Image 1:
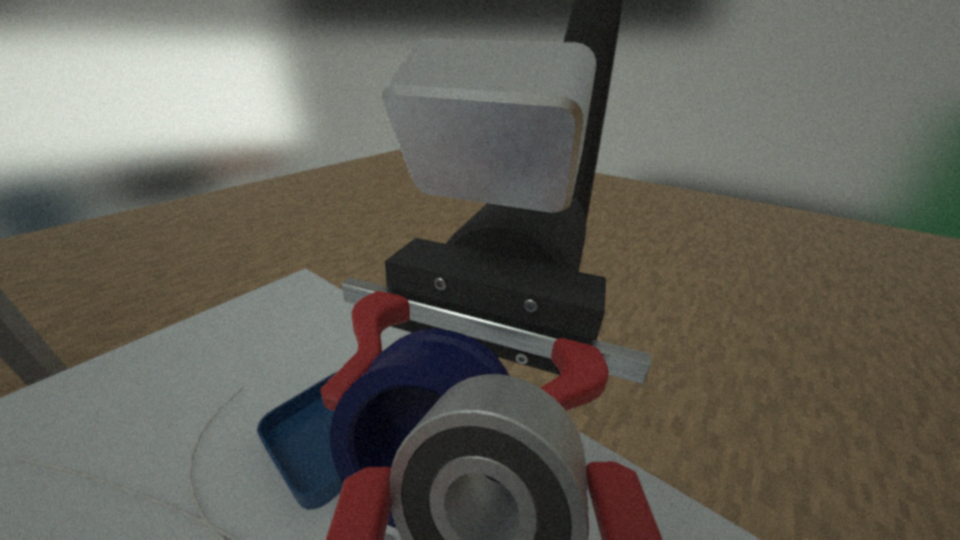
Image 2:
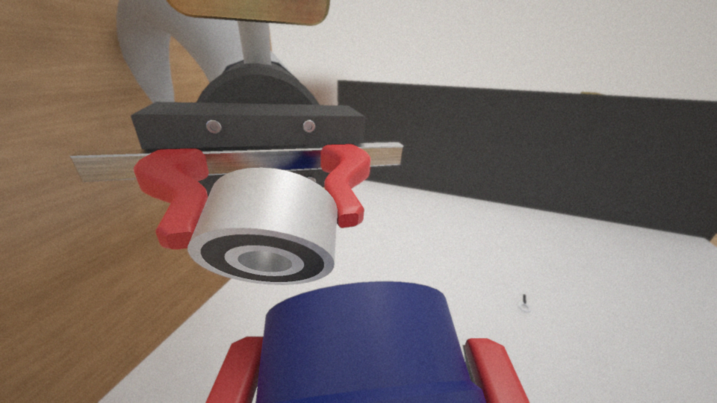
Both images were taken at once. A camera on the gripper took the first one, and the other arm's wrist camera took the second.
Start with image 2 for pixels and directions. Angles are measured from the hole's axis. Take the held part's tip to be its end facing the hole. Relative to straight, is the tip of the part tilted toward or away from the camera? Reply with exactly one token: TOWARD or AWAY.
AWAY

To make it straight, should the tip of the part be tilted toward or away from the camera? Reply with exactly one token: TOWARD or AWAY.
TOWARD

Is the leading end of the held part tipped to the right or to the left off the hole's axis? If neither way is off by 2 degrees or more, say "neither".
Left

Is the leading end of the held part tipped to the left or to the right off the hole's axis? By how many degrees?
Left, 5 degrees

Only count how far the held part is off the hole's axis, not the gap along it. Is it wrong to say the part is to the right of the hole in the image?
Yes

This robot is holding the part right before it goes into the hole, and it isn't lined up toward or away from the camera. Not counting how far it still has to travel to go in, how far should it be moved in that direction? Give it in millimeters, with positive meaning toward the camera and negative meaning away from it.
-9.8 mm

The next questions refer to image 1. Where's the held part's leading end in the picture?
(500, 454)

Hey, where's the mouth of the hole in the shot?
(413, 452)

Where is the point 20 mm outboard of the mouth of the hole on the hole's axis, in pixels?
(373, 523)

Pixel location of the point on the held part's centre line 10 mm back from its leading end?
(488, 489)

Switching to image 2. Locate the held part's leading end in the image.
(265, 262)

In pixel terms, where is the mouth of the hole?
(357, 315)

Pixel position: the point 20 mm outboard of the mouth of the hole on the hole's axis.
(351, 244)

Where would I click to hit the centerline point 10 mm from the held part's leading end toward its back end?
(273, 224)

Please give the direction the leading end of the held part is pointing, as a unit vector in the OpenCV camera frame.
[0.00, 0.81, -0.59]

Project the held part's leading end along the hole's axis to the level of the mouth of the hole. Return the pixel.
(259, 308)

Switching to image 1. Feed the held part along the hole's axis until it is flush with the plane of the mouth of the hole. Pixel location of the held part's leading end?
(506, 424)
